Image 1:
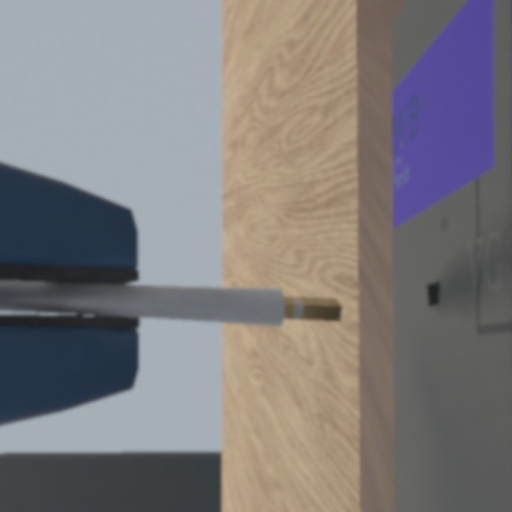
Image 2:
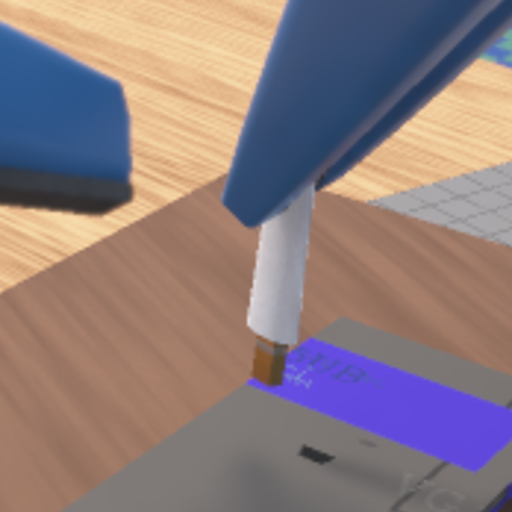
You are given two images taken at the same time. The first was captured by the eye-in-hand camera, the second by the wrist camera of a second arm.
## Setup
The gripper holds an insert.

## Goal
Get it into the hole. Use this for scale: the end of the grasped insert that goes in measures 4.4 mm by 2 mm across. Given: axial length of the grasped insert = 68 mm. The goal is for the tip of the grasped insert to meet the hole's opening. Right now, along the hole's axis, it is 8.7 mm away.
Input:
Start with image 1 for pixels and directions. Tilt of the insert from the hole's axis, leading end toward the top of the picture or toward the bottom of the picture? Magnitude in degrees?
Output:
Down, 3°
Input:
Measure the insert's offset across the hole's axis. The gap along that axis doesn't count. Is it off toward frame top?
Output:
No
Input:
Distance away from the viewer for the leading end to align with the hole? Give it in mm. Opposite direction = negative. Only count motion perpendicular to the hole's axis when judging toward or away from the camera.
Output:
-7.5
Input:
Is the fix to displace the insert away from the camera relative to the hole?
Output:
No
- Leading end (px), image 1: (338, 310)
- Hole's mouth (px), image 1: (433, 294)
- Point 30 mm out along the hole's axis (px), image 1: (156, 297)
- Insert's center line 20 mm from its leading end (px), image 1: (167, 302)
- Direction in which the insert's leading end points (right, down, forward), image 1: [1.00, 0.05, -0.03]
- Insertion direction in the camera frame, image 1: [1.00, -0.01, -0.04]
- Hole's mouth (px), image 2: (314, 455)
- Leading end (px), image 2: (265, 380)
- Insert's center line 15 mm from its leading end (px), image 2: (280, 270)
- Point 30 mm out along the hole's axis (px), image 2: (340, 238)
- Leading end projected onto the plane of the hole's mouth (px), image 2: (260, 439)
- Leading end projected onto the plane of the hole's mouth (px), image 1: (414, 309)
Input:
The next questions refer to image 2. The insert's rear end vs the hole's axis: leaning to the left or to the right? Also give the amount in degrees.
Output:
Right, 2°
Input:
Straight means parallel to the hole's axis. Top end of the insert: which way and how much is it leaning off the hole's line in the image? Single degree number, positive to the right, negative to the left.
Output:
2°
